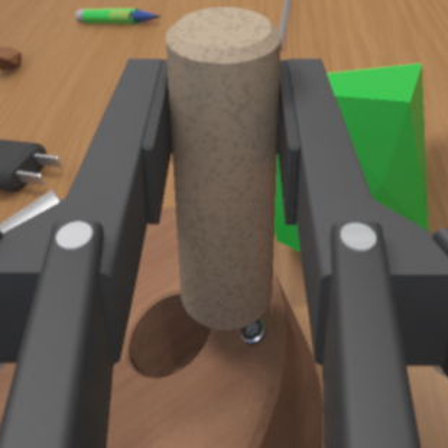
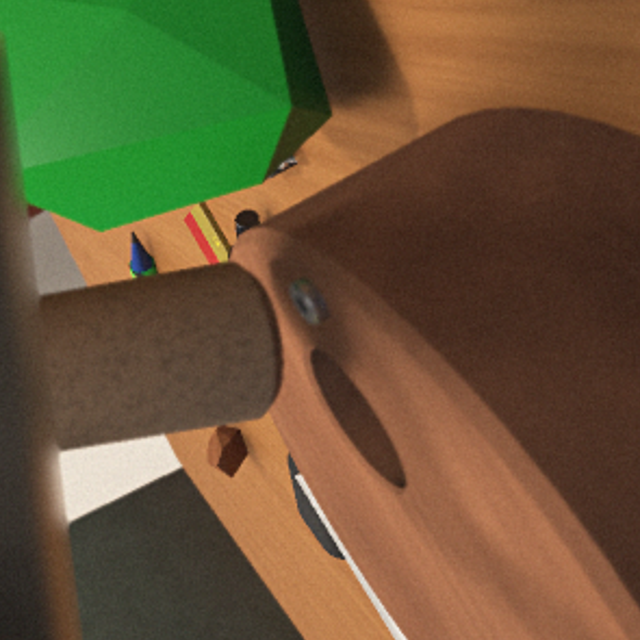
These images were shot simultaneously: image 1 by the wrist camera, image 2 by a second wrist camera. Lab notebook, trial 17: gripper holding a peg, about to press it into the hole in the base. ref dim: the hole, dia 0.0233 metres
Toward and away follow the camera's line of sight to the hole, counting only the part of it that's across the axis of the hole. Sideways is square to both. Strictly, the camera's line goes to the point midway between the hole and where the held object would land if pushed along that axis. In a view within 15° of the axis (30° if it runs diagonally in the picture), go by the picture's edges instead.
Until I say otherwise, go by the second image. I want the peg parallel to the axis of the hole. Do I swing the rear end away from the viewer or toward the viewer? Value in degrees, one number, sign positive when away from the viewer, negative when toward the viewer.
10.1
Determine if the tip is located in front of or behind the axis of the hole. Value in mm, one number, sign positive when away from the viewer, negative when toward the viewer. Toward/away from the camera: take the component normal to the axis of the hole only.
-9.2
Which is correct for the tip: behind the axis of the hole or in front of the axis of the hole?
in front
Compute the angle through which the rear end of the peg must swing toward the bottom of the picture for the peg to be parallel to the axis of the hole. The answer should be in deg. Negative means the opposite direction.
17.2
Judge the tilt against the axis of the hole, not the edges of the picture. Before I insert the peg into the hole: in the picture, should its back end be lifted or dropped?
Dropped
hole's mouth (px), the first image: [168, 331]
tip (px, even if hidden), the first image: [226, 294]
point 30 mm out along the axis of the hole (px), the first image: [120, 251]
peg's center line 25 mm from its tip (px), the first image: [225, 218]
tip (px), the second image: [255, 337]
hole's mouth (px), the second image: [351, 419]
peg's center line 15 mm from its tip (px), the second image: [149, 356]
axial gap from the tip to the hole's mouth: 7.3 mm
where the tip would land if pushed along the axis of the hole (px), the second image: [304, 312]
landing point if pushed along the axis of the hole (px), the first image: [236, 312]
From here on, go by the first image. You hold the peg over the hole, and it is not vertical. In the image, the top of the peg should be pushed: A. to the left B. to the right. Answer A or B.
A
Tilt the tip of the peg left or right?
Right
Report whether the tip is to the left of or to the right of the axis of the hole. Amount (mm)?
16.8 mm right
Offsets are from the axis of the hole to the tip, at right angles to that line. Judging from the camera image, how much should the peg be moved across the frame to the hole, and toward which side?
16.8 mm toward the left
